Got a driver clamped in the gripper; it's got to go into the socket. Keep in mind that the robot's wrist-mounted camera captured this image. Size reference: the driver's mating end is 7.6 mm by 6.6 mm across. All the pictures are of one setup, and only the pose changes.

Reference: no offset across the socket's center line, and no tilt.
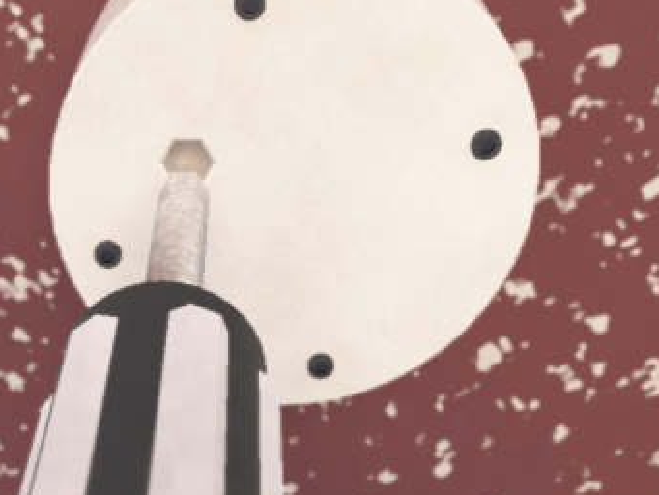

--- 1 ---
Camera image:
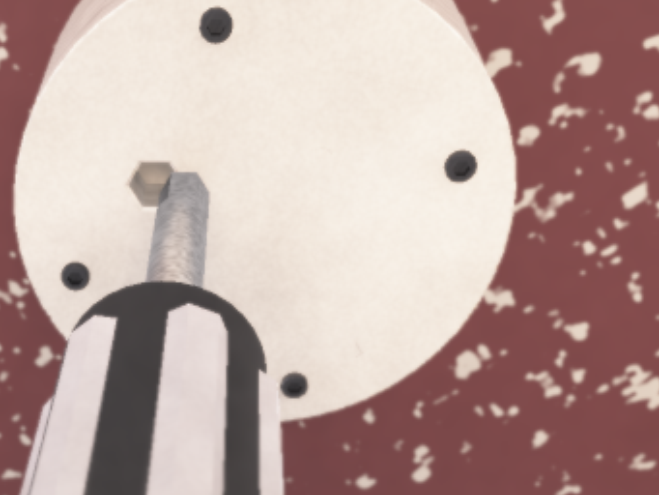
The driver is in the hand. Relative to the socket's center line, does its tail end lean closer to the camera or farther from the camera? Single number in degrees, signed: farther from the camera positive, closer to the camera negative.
-3

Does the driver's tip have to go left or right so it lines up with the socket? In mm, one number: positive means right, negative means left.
-5

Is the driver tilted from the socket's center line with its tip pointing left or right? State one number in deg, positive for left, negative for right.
-1
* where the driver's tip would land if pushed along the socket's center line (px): (185, 180)

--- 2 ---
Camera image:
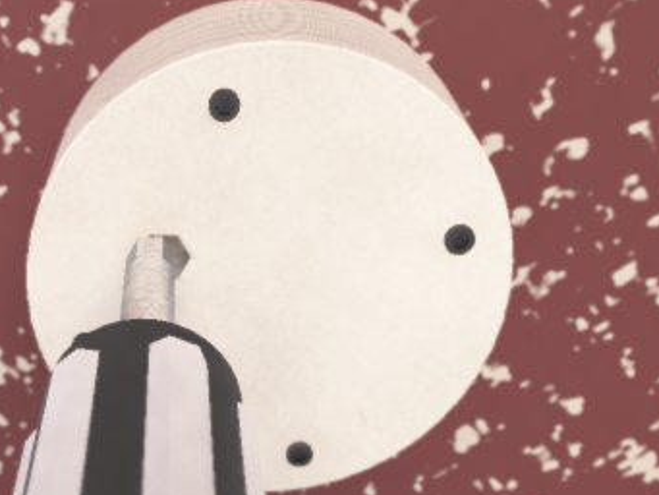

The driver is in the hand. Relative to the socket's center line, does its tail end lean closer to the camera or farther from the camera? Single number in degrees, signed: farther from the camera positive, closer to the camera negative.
-3

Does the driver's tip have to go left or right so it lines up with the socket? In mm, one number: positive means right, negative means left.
2

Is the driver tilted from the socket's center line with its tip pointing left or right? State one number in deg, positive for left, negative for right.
1
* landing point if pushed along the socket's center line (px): (151, 248)

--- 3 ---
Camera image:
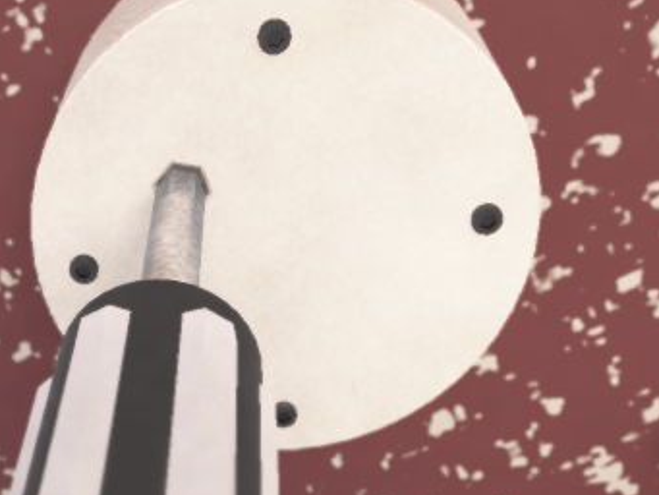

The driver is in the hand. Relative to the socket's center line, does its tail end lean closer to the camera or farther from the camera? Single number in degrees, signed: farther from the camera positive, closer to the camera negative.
0

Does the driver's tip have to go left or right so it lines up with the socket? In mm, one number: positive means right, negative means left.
0

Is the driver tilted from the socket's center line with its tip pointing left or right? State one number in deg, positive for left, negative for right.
0
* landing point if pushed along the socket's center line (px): (181, 189)

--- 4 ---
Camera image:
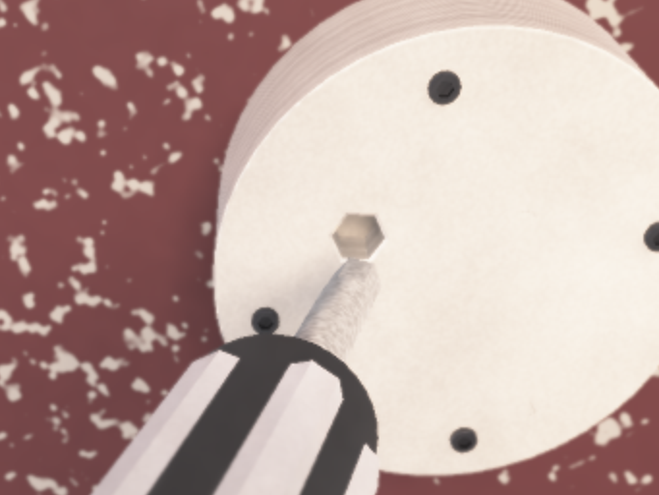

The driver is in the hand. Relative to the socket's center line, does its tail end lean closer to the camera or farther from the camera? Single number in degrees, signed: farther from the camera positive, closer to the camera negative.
-9

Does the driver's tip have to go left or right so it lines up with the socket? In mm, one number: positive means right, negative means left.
1

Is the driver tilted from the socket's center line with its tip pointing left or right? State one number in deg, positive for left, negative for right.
-12
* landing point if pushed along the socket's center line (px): (353, 250)

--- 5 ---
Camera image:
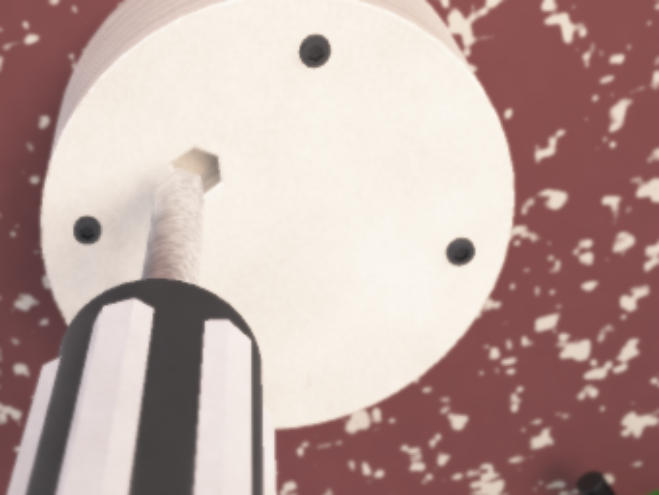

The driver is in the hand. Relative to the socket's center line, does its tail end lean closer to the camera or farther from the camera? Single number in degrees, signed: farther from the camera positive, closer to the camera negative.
-2

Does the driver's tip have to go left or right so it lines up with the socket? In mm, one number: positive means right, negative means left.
3

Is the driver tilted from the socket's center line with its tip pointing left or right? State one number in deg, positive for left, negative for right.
-3
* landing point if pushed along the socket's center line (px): (180, 159)

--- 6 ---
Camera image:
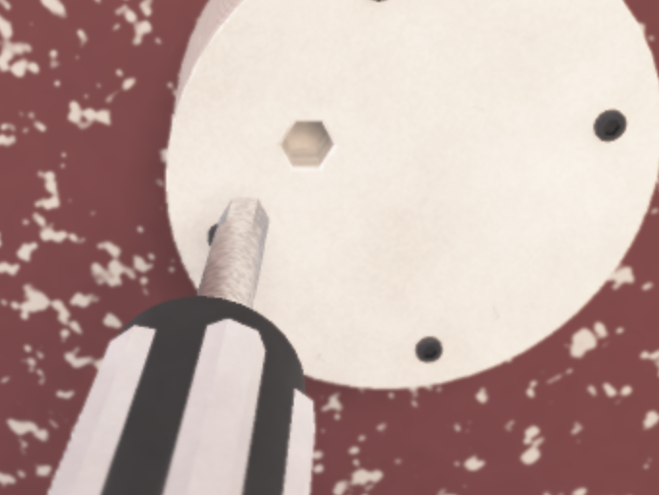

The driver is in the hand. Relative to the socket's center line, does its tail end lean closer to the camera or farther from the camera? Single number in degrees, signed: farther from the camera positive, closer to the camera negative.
-3

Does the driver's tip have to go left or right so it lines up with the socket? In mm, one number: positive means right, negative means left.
10

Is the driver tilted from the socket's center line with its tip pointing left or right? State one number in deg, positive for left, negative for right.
-5
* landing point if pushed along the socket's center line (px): (245, 179)

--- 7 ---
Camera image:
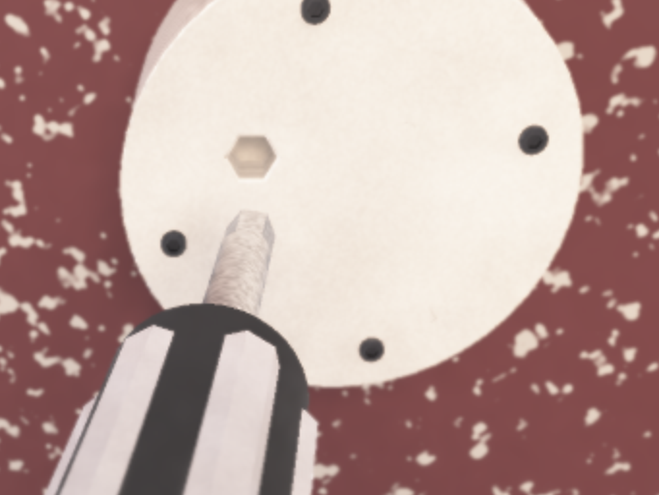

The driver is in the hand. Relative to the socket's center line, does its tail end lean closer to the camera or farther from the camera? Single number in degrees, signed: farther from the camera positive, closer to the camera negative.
-3

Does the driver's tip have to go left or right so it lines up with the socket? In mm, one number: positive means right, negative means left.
0

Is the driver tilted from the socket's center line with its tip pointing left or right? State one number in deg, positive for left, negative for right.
-5
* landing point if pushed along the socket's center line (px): (251, 168)
